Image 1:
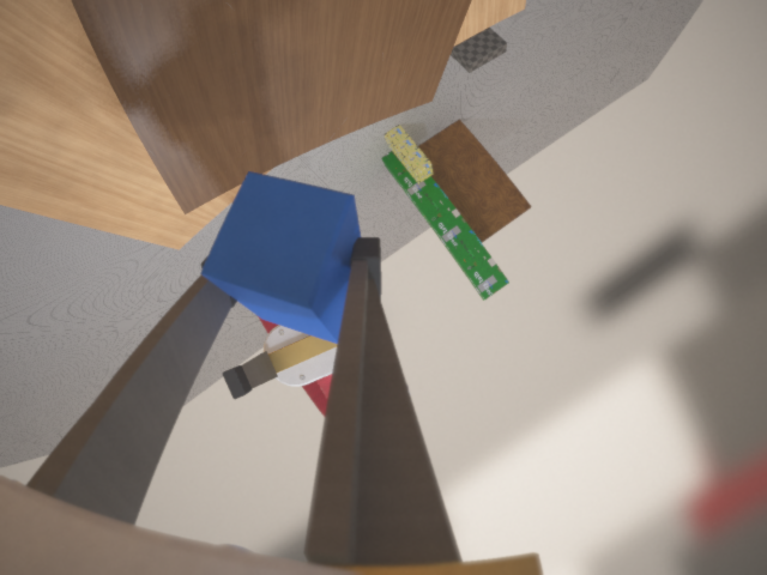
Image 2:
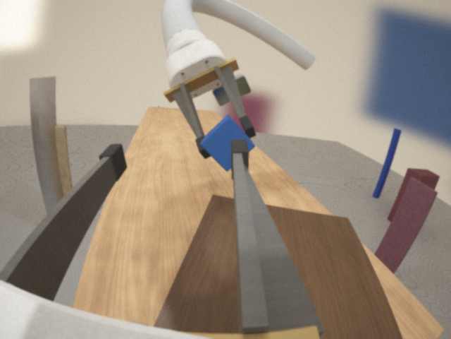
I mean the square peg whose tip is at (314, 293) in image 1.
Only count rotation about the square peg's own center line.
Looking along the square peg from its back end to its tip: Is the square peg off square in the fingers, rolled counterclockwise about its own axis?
No
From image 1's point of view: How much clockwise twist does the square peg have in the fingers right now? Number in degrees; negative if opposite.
18
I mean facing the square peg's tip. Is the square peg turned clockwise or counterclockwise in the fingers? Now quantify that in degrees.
18 deg counterclockwise
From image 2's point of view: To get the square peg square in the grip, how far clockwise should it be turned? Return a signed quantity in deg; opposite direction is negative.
18
